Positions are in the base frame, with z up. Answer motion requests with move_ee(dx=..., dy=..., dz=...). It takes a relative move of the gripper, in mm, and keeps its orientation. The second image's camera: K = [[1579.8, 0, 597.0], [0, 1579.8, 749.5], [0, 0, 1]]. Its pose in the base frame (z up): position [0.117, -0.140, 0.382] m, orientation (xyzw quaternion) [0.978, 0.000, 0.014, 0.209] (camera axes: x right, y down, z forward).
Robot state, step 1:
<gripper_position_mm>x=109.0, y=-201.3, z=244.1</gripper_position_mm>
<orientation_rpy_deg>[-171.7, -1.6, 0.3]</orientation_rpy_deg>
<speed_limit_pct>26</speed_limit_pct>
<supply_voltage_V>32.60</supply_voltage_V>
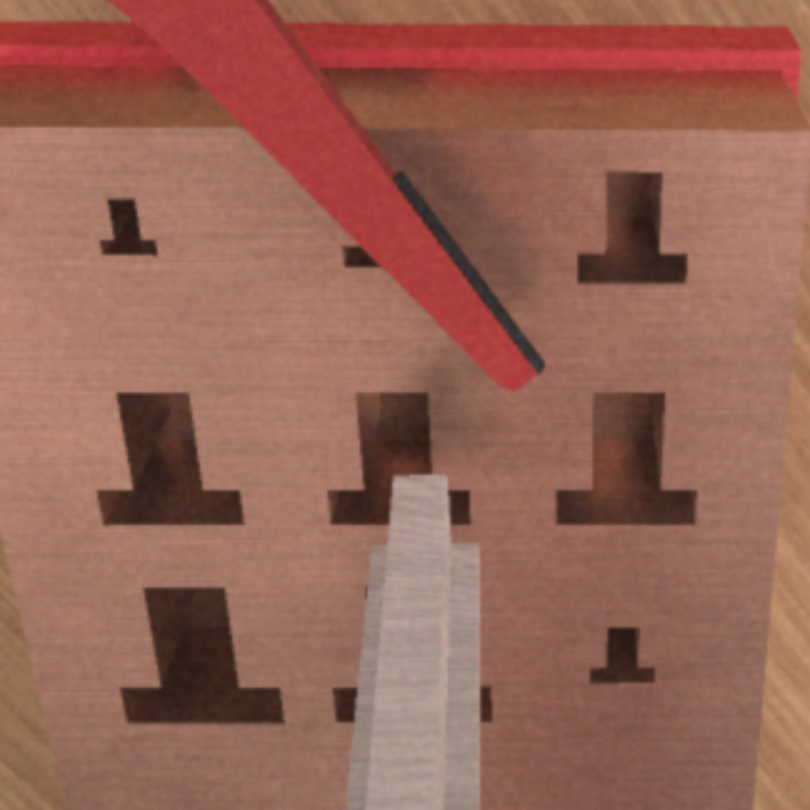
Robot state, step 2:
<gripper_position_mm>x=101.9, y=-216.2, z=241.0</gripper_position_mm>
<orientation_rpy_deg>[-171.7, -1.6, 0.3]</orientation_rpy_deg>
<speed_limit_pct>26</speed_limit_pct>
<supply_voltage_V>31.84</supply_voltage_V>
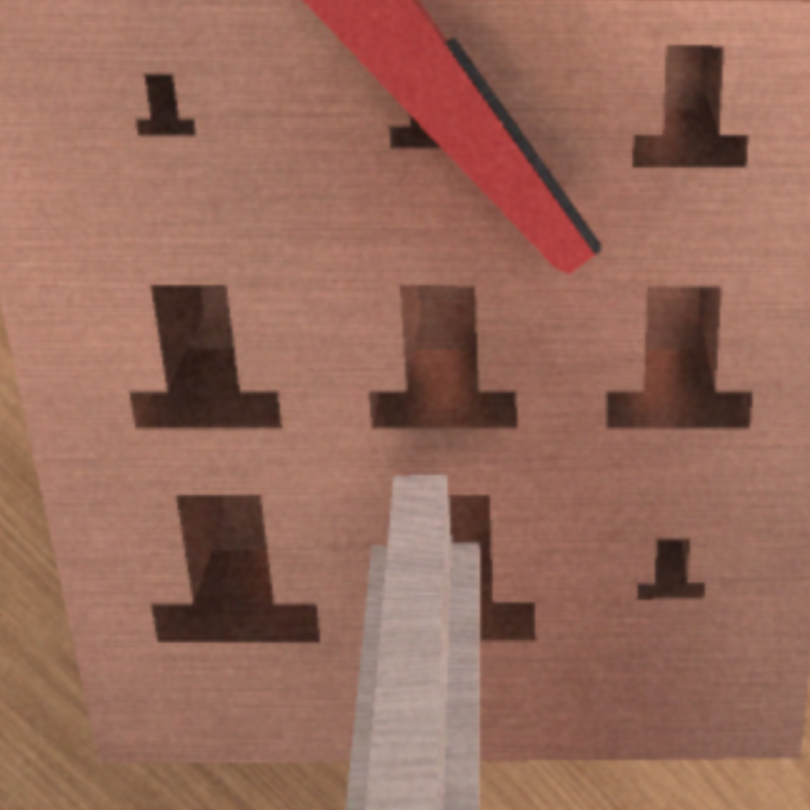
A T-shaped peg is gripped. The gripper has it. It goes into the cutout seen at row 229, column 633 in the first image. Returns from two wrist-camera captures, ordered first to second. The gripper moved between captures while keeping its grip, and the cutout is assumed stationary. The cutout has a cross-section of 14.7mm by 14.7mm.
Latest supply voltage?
31.84 V

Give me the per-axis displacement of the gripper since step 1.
x=-7.1, y=-14.9, z=-3.1

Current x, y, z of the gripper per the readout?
x=101.9, y=-216.2, z=241.0

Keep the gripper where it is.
move_ee(dx=0.0, dy=0.0, dz=0.0)
